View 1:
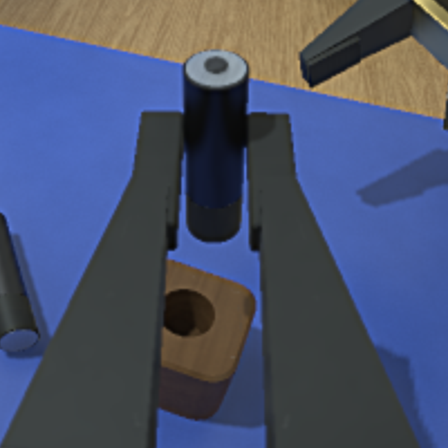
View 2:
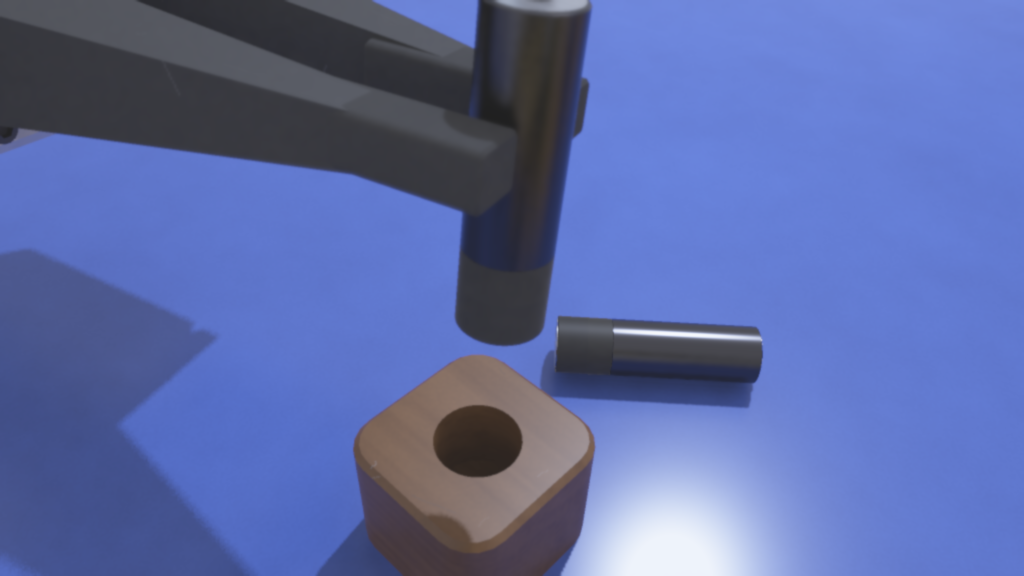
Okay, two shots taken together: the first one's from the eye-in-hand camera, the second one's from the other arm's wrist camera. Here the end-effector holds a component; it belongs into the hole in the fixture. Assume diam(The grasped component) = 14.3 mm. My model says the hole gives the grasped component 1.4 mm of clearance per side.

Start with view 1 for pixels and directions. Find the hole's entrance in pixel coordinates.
[186, 312]
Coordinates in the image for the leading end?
[213, 223]
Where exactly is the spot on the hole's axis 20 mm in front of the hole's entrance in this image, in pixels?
[196, 273]
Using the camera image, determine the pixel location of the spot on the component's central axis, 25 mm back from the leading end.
[214, 153]
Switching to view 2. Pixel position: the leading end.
[499, 320]
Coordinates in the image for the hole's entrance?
[477, 439]
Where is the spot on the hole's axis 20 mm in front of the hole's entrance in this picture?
[477, 369]
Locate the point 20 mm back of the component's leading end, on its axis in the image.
[512, 208]
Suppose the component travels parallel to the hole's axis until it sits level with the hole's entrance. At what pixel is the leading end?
[496, 456]
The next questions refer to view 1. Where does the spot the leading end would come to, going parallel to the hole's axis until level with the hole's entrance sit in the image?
[193, 299]
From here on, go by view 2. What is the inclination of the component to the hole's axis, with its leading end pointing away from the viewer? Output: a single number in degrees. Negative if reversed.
-8
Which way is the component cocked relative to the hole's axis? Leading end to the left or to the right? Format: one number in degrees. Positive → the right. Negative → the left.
-4
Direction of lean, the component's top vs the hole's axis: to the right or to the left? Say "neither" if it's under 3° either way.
Right
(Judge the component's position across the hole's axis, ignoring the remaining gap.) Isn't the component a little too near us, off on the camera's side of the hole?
Yes
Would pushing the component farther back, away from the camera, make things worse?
No
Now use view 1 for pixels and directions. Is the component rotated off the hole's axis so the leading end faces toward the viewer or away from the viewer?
Away
